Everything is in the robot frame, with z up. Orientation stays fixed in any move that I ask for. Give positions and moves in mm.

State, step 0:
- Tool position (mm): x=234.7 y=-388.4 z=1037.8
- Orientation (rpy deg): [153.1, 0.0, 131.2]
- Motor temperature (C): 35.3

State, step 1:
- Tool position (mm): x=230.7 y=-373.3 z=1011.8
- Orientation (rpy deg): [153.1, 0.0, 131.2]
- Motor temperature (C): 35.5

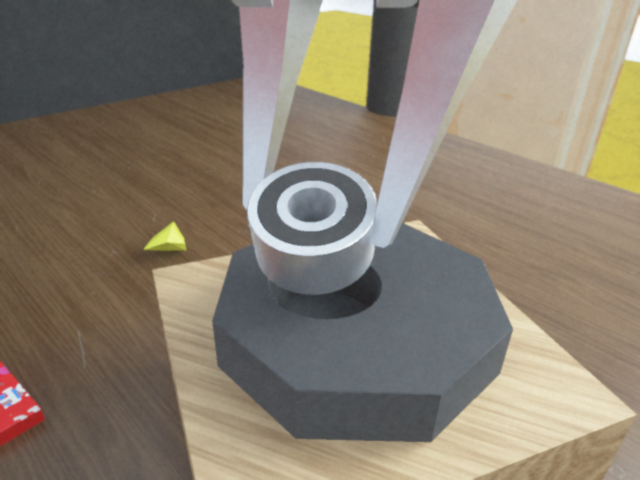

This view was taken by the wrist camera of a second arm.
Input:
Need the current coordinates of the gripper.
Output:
x=230.7 y=-373.3 z=1011.8
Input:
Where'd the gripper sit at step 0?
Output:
x=234.7 y=-388.4 z=1037.8
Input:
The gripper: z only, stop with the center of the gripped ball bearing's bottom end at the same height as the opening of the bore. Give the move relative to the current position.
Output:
x=0.0 y=0.0 z=-19.1
